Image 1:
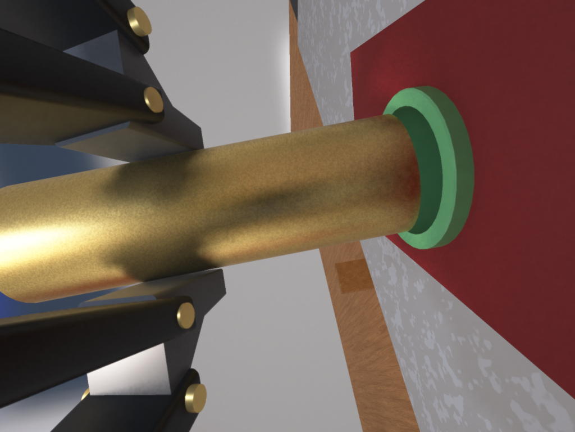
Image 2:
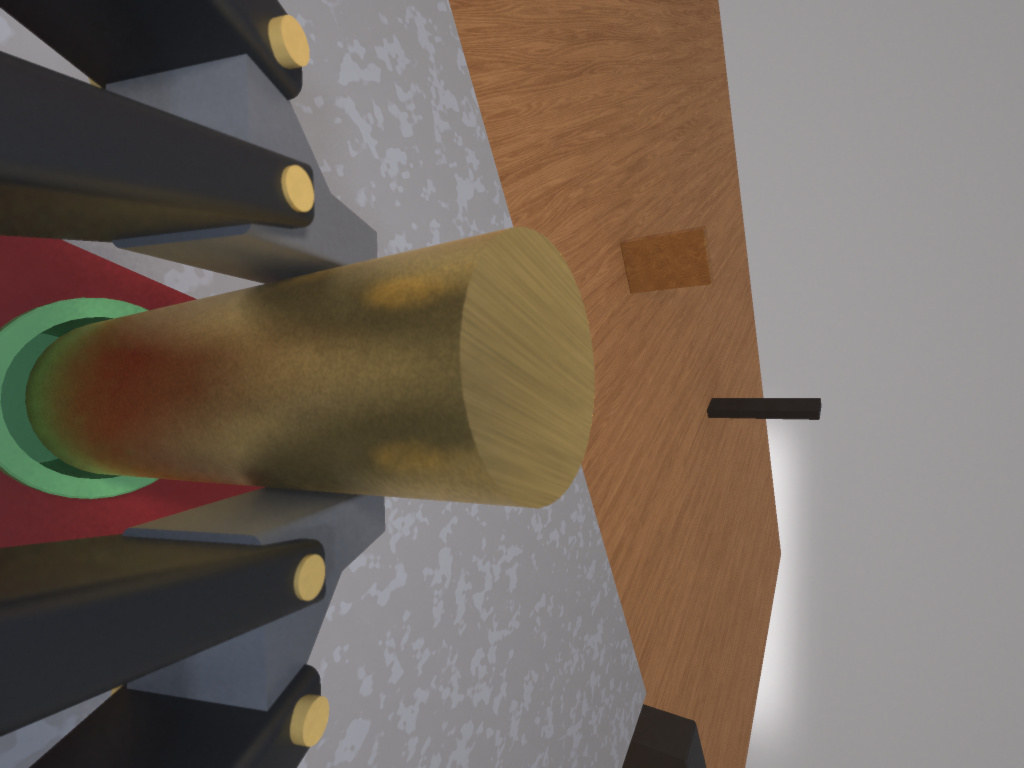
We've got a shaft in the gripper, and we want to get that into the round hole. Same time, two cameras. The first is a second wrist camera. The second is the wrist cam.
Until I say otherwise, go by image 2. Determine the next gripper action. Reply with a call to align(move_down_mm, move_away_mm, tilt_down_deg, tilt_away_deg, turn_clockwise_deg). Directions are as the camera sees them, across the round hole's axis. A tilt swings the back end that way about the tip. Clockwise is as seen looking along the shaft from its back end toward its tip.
align(0.0, -1.4, 2, -3, 0)
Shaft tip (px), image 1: [392, 174]
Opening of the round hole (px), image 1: [405, 172]
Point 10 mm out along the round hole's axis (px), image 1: [367, 178]
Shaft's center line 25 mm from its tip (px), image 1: [296, 192]
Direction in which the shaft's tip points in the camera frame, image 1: [0.98, -0.19, 0.01]
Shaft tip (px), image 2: [122, 397]
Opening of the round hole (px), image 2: [108, 397]
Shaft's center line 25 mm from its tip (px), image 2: [193, 392]
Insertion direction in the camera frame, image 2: [-0.83, 0.01, 0.56]
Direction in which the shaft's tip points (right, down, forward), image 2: [-0.86, 0.05, 0.51]
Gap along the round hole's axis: 2.8 mm
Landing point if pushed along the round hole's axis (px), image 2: [116, 397]
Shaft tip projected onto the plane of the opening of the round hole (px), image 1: [402, 172]
